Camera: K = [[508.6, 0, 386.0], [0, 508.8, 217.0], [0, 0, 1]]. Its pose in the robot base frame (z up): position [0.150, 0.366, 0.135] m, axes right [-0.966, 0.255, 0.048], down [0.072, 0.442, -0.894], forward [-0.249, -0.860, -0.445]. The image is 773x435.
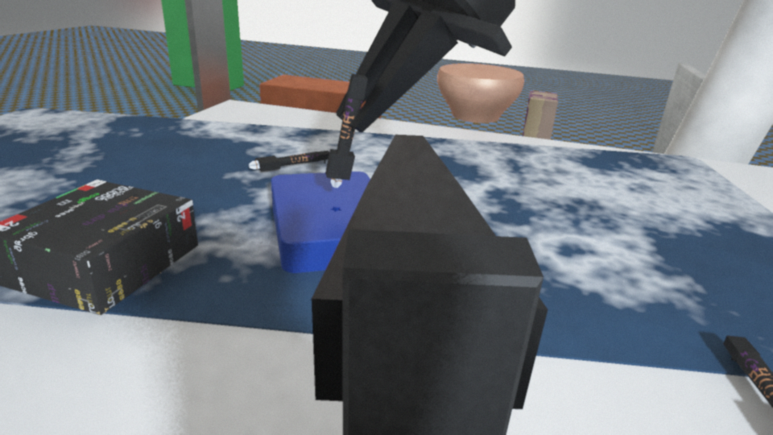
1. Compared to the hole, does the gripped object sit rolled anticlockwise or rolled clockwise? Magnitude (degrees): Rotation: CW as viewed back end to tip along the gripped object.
Can't tell exactly from this view: probably between 29.0° clockwise and 15.0° anticlockwise. A closer look or another angle would help.

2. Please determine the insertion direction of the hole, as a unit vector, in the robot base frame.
[0.00, 0.00, -1.00]

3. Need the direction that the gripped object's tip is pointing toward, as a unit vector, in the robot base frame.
[0.17, -0.11, -0.98]

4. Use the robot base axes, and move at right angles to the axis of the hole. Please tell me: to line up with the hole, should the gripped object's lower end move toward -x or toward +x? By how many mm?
+x, 0.3 mm

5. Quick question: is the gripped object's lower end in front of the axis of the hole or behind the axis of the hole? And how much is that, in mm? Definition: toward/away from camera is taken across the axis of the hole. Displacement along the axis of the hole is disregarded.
Behind, 4.2 mm

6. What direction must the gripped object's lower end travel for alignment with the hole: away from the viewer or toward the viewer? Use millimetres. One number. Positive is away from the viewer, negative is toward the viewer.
-4.2

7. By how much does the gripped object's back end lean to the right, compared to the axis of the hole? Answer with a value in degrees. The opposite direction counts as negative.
10.8

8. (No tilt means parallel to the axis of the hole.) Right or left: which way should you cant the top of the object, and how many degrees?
Left, 10.8 degrees

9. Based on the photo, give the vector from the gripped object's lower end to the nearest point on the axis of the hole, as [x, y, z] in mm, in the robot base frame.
[0.3, 4.2, 0.0]

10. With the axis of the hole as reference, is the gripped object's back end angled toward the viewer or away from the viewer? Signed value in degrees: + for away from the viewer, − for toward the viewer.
-4.5

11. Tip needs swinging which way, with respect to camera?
Toward the camera.
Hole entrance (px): (336, 209)
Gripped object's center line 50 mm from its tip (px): (355, 96)
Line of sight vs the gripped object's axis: 62.9°
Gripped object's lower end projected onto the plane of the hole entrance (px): (335, 205)
